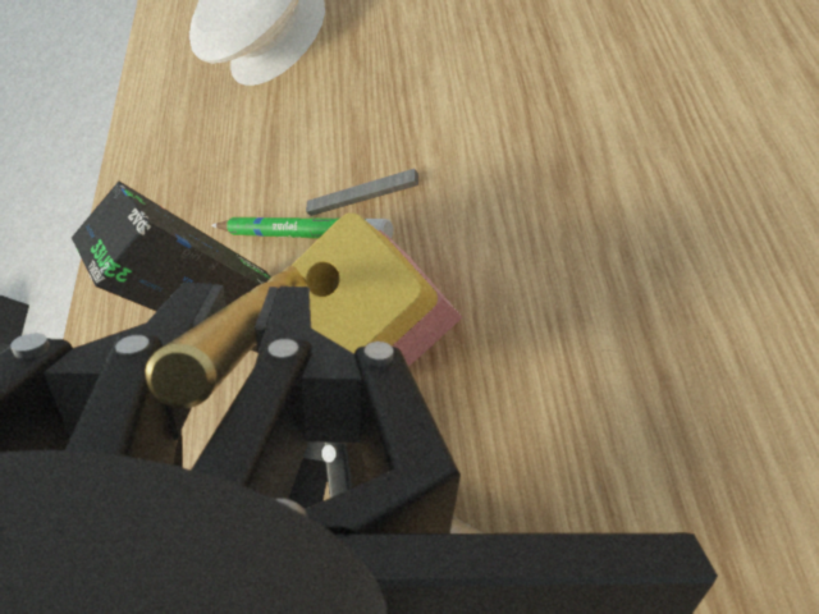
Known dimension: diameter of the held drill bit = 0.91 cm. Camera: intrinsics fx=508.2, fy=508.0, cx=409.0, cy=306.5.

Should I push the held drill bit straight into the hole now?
Not yet. Tilt the held drill bit's rear end 9 deg up in the image and 19 deg away from the camera, pivoting on its leading end. Shift the held drill bit 2.3 mm up in the image and 7.4 mm toward the camera. Then slide it straight in.
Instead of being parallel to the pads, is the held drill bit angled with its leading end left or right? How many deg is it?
0 deg
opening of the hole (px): (322, 279)
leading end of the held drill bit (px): (295, 278)
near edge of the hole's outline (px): (338, 284)
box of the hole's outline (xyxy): [306, 261, 339, 296]
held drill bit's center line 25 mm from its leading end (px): (282, 289)
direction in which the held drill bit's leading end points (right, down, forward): [-0.07, -0.18, 0.98]
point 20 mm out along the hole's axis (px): (298, 271)
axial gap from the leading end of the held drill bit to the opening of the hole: 4.4 mm
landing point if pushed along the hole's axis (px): (301, 279)
